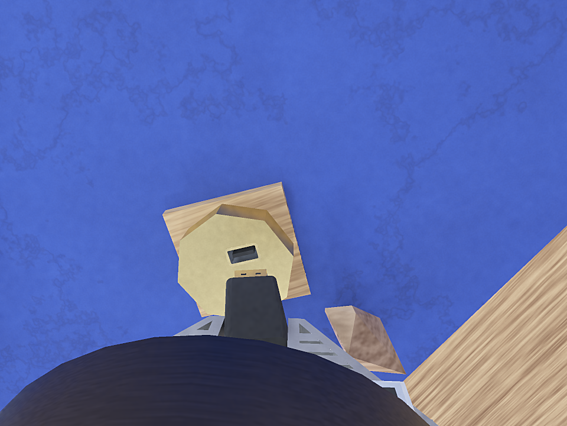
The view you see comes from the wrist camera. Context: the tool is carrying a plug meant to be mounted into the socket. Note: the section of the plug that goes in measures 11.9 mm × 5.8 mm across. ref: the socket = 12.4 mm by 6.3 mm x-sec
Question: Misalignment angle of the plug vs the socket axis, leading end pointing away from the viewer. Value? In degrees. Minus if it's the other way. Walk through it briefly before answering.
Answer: Leading end at (250, 276)
30 mm back along its center line: (255, 322)
If it were straight, that would be at (239, 325)
The difference has a component of 6.7 px toward the viewer
At about 2.84 px/mm, that's 6.7 / 2.84 = 2.4 mm
Its rear end leans asin(2.4 / 30) = 5° that way, so its leading end points away from the viewer
So: 5

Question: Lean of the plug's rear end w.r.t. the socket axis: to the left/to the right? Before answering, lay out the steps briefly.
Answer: Leading end at (250, 276)
30 mm back along its center line: (255, 322)
If it were straight, that would be at (239, 325)
The difference has a component of 14.0 px to the right
At about 3.35 px/mm, that's 14.0 / 3.35 = 4.2 mm
Its rear end leans asin(4.2 / 30) = 8° that way, so its leading end points to the left
So: Right

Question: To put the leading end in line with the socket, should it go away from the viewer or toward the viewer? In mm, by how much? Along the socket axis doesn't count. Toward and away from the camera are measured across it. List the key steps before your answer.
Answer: Leading end at (250, 276), socket at (242, 254)
Gap along the axis ≈ 21.9 mm
Pushed straight in, it lands at (256, 251)
Its miss has a component of 6.2 px toward the viewer
Scale that way ≈ 2.11 px/mm
Offset = 6.2 / 2.11 = 2.9 mm
So: Away, 2.9 mm

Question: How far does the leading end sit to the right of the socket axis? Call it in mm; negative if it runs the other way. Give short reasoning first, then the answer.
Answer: Leading end at (250, 276), socket at (242, 254)
Gap along the axis ≈ 21.9 mm
Pushed straight in, it lands at (256, 251)
Its miss has a component of 12.1 px to the right
Scale that way ≈ 2.33 px/mm
Offset = 12.1 / 2.33 = 5.2 mm
So: 5.2

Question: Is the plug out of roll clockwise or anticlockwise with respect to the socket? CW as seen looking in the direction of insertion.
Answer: Clockwise

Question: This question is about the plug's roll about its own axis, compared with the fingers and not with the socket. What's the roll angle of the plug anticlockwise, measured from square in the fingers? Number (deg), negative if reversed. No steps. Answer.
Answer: 1

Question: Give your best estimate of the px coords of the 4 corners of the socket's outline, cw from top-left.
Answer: (227, 251), (254, 244), (258, 258), (231, 264)

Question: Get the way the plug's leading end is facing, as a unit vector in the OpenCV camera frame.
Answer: [-0.13, -0.29, 0.95]

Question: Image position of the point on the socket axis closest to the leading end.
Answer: (235, 280)
